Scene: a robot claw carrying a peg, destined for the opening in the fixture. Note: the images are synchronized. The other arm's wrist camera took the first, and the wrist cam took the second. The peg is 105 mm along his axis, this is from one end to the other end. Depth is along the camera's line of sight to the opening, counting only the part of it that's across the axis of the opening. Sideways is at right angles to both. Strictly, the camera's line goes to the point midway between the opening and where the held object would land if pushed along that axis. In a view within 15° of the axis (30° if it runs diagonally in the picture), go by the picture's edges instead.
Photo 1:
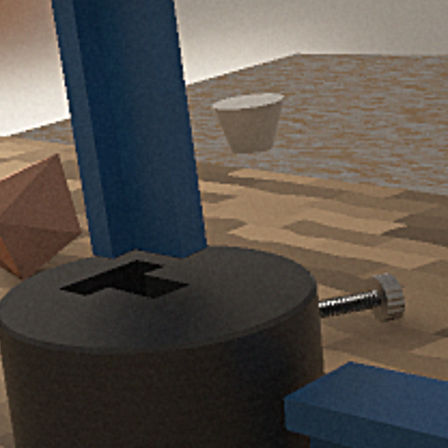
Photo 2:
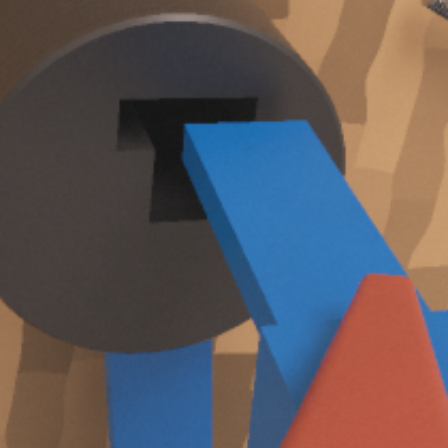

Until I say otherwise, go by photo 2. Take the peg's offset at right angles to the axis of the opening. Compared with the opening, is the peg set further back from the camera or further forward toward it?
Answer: Further back

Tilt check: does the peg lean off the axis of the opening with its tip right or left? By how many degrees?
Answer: Right, 2.3 degrees

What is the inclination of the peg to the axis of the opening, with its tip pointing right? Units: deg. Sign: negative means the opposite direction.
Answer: +2.3

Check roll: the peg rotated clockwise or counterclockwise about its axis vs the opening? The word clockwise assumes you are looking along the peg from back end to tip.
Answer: Counterclockwise

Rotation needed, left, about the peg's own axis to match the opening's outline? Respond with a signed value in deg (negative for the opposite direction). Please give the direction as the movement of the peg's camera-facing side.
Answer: -1.9

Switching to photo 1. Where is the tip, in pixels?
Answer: (159, 247)

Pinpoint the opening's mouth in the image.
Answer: (133, 282)

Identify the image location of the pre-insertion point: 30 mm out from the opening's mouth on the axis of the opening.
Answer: (120, 173)

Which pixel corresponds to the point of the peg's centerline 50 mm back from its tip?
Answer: (132, 64)

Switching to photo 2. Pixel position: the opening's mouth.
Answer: (184, 161)

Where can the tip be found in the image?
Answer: (240, 176)

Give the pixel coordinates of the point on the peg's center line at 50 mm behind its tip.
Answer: (313, 318)

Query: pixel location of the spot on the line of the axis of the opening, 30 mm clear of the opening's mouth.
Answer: (224, 237)

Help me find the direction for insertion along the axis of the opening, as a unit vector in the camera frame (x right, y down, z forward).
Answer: [-0.34, -0.50, 0.80]

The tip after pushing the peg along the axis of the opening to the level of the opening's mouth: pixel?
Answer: (231, 160)

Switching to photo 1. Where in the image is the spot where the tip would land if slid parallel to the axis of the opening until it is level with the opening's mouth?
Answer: (162, 271)

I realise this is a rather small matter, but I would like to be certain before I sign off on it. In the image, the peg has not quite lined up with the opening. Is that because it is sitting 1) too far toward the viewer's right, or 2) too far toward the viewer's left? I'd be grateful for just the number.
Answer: 1

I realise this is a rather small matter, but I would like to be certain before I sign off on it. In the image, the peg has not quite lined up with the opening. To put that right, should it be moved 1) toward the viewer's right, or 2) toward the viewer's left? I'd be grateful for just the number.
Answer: 2

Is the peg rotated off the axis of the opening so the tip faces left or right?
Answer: Right

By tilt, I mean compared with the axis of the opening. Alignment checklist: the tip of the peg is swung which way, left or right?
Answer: right
